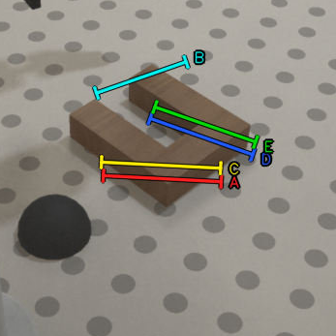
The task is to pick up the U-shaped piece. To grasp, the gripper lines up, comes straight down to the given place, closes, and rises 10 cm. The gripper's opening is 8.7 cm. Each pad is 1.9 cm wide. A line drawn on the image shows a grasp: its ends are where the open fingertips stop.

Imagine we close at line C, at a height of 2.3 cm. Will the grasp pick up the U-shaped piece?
No.
